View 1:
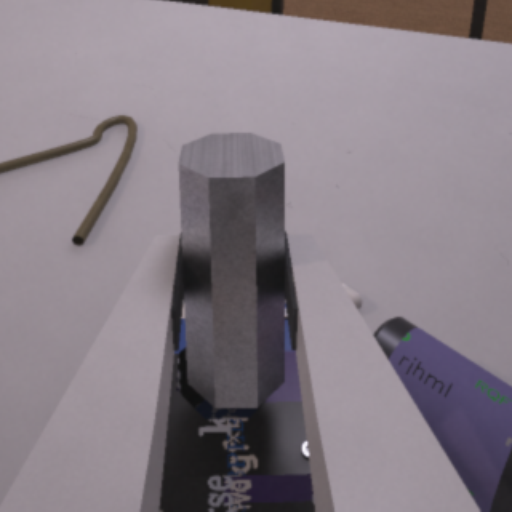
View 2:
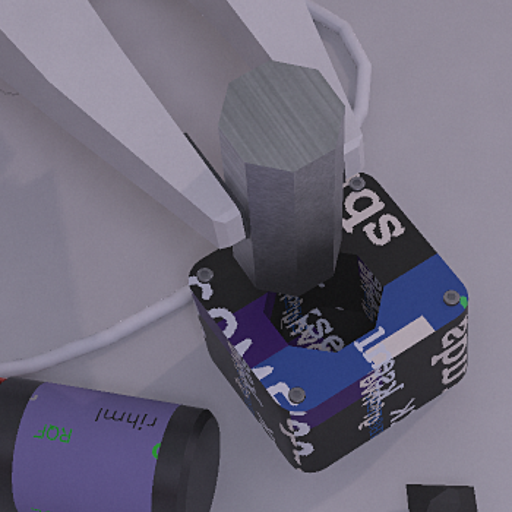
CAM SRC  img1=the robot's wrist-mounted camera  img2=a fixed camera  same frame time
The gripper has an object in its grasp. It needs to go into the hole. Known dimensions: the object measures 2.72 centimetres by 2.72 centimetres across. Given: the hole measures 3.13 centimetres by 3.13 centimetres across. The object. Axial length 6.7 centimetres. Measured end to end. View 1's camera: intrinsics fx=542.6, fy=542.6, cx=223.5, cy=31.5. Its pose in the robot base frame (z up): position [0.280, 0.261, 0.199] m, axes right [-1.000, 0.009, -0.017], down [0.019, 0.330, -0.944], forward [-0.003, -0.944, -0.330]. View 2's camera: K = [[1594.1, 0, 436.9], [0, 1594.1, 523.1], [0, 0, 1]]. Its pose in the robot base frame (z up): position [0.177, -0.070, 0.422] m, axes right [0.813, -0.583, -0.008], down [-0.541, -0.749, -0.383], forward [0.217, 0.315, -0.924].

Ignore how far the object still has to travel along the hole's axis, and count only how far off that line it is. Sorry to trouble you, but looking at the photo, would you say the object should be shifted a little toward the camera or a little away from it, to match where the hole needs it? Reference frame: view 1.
away

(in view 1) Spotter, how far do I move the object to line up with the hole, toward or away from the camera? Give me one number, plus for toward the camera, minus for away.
-11.1 mm

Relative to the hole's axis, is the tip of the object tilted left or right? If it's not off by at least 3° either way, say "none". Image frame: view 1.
none

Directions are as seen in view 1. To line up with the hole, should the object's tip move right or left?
Left

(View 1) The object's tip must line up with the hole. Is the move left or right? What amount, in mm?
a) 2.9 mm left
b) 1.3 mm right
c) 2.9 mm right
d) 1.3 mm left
a

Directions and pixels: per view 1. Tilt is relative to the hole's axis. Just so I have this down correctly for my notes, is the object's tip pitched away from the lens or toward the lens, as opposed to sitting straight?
Toward

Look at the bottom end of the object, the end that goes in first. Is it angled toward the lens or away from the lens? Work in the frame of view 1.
toward

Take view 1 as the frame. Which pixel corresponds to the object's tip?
[235, 366]

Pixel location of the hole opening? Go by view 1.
[226, 369]

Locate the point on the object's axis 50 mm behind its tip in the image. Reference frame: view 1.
[232, 210]

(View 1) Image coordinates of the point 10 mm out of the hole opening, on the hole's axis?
[226, 345]

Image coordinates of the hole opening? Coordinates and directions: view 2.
[323, 299]

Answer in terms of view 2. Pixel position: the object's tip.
[287, 247]

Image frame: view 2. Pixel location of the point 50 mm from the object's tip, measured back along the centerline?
[283, 152]

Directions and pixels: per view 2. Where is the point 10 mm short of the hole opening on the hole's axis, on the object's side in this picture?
[320, 280]

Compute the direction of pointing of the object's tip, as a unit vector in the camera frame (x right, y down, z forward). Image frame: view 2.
[-0.07, 0.29, 0.96]

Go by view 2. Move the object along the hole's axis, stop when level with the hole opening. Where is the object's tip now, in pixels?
[292, 276]

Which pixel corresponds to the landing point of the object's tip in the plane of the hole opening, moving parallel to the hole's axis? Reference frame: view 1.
[236, 403]
